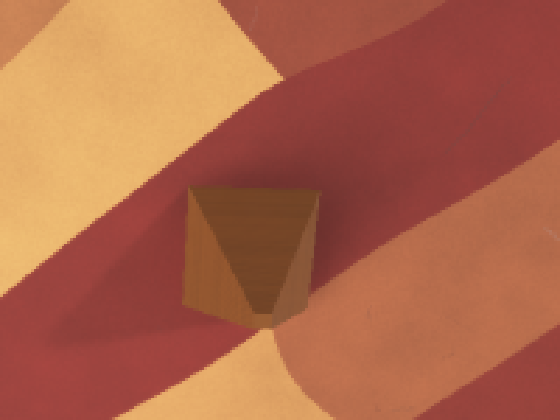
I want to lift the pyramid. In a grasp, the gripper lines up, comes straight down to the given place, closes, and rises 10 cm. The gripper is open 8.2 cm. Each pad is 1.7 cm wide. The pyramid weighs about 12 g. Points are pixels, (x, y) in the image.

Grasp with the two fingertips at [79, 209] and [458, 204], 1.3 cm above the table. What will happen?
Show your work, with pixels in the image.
Way in: clear.
The fingers overlap it by 1.1 cm from their tips.
Width at the pads: 2.0 cm
Once gripped, the pads press on it about 20° from head-on.
Weight: about 12 g
Center of mass: [252, 267], 0.8 cm horizontally from the middle of where it's gripped
The pads can hold that.
Answer: It's held firmly, and lifts cleanly.
